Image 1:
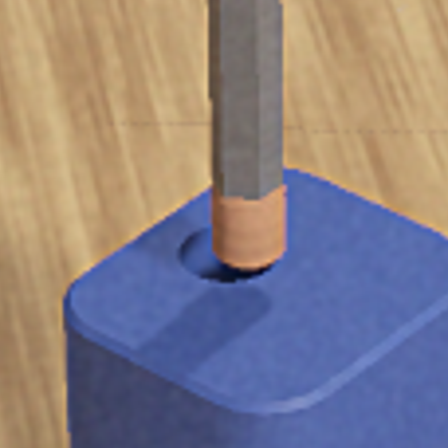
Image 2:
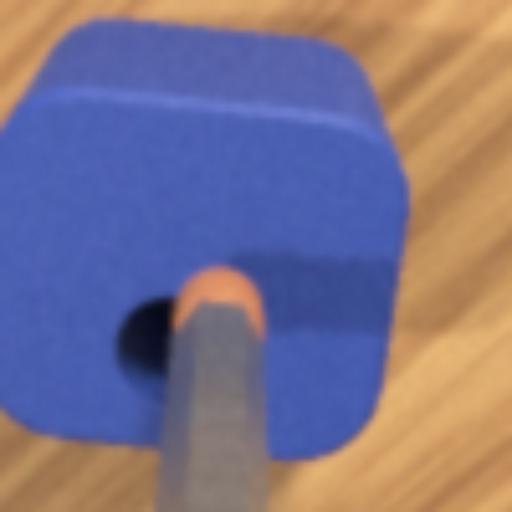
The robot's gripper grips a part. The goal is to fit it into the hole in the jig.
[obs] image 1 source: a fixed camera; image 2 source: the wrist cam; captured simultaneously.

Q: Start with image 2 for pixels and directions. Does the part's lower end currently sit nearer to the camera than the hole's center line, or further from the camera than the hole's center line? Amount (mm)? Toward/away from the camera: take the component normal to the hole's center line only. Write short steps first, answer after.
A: Image 2: leading end at (219, 307), hole at (171, 350)
Image 1: leading end at (248, 252), hole at (228, 253)
Let g be the gap along the axis, d the offset away from image 2's camera, and s the offset to the right in image 2
s ≈ 4.8 mm
In image 2 it looks -5.1 mm out along the axis: 0.32 g + 0.95 d - 0.04 s = -5.1
In image 1 it looks 0.1 mm out along the axis: 0.81 g + 0.37 d - 0.45 s = 0.1
Solving: g = 6.1 mm, d = -7.2 mm
So: nearer, 7.2 mm
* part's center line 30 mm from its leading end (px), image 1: (245, 53)
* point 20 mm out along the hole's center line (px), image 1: (226, 124)
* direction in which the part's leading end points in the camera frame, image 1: [0.06, 0.83, 0.55]
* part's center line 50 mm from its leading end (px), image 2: (212, 491)
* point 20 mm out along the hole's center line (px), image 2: (164, 412)
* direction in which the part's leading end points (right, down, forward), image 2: [0.02, -0.38, 0.93]
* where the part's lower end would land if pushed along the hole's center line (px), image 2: (219, 291)
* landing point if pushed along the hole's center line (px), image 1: (248, 291)
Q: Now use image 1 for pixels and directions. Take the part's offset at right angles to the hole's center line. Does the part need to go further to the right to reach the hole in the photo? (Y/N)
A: N
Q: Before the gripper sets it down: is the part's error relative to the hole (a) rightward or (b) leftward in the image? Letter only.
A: a
